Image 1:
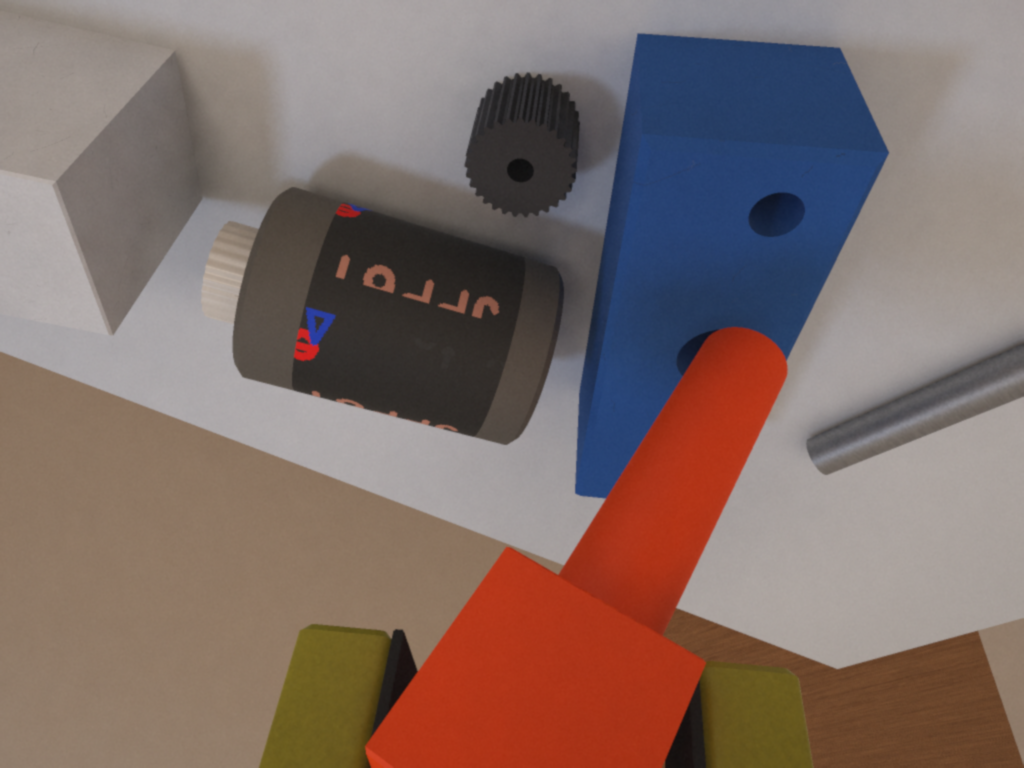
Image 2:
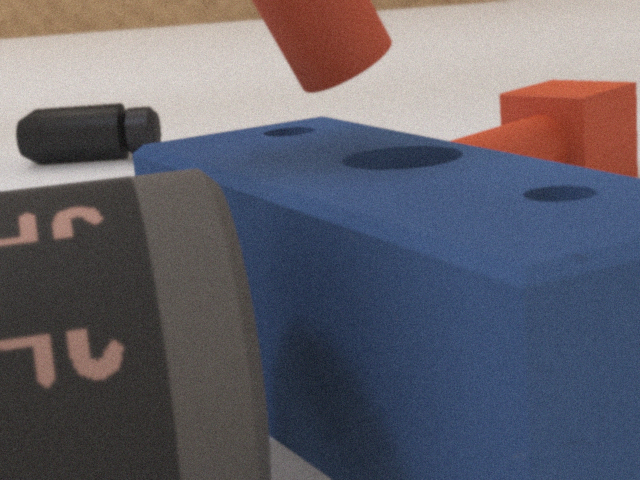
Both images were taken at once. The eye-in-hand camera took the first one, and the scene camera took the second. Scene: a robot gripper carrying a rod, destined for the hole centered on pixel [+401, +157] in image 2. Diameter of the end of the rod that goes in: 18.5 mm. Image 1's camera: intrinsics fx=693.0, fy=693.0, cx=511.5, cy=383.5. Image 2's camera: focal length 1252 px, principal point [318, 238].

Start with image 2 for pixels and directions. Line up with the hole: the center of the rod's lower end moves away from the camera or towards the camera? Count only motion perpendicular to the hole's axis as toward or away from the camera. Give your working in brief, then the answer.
Image 2: tip at [347, 64], hole at [401, 157]
Image 1: tip at [743, 362], hole at [720, 359]
Let g be the gap along the axis, d the offset away from image 2's camera, and s the offset to the right in image 2
s ≈ -8.7 mm
In image 2 it looks 17.5 mm out along the axis: 0.98 g + 0.18 d = 17.5
In image 1 it looks 4.5 mm across the axis (right is positive): 0.77 d + 0.64 s = 4.5
Solving: g = 15.5 mm, d = 13.1 mm
Answer: towards
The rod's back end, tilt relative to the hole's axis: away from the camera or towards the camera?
towards
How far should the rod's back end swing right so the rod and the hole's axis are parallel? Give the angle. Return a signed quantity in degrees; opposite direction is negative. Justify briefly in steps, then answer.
Tip at [347, 64]
10 mm back along its center line: [321, 17]
If it were straight, that would be at [343, 9]
The difference has a component of 22.4 px left
At about 5.56 px/mm, that's 22.4 / 5.56 = 4.0 mm
Its back end leans asin(4.0 / 10) = 24° that way, so its tip points right
Answer: 24
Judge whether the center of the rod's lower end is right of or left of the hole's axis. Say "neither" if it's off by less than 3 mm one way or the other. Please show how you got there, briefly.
Tip at [347, 64], hole at [401, 157]
Gap along the axis ≈ 15.4 mm
Pushed straight in, it lands at [352, 147]
Its miss has a component of 48.2 px left
Scale that way ≈ 5.56 px/mm
Offset = 48.2 / 5.56 = 8.7 mm
Answer: left
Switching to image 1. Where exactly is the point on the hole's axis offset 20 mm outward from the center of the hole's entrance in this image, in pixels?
[729, 424]
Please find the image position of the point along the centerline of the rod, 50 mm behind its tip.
[648, 534]
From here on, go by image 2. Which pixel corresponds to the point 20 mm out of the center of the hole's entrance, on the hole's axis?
[394, 42]
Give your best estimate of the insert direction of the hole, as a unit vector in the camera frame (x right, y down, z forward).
[0.08, 0.97, 0.24]
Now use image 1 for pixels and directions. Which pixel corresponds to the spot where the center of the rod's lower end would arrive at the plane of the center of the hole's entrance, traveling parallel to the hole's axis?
[735, 313]
